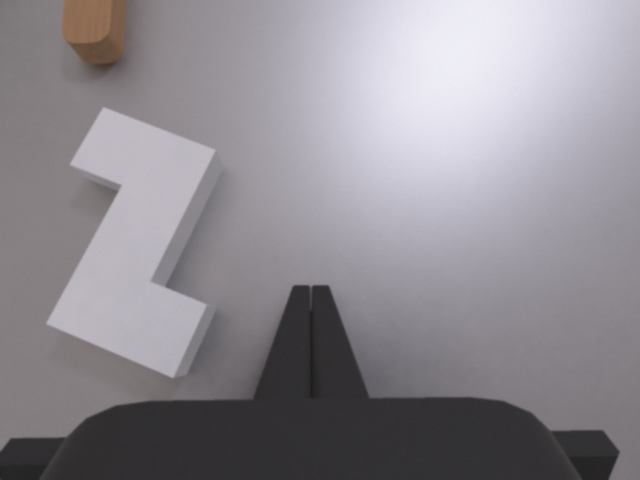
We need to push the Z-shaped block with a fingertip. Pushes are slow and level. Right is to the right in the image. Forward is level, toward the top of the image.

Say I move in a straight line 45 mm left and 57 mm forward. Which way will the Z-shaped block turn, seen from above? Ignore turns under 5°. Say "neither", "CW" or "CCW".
CCW

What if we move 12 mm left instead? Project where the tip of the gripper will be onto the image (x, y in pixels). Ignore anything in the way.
(274, 305)
